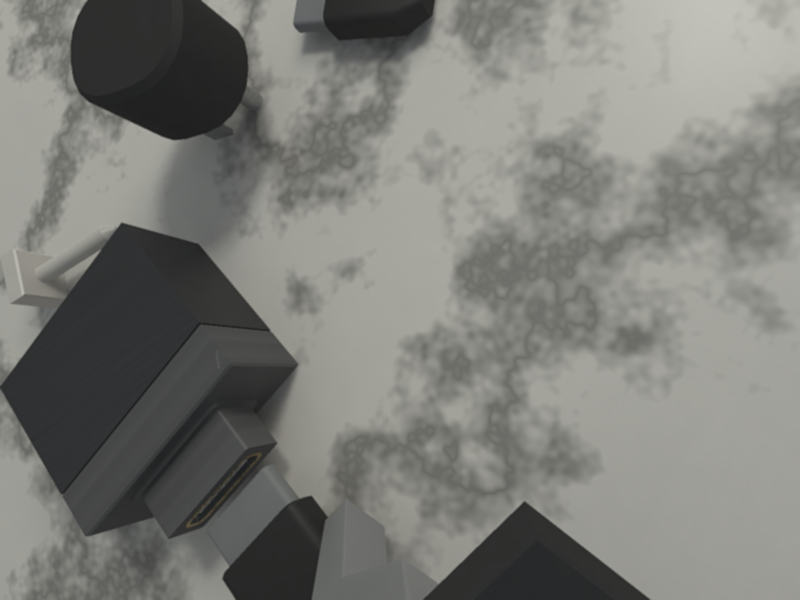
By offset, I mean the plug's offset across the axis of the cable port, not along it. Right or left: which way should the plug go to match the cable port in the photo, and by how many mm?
Left, 1.8 mm
